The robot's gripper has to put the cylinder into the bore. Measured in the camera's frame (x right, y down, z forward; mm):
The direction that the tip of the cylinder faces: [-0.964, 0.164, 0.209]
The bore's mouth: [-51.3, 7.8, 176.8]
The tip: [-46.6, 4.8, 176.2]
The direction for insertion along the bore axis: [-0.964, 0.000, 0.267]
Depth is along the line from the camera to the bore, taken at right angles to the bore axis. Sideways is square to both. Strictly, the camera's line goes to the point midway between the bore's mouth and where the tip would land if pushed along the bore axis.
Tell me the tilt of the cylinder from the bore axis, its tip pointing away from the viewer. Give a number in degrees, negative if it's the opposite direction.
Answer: -3
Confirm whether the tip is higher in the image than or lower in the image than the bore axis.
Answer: higher
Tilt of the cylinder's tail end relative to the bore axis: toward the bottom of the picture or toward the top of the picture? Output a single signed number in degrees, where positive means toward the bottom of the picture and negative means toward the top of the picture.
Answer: -10
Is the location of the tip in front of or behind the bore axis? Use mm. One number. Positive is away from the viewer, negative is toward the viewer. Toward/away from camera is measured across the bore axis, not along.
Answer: 0.5
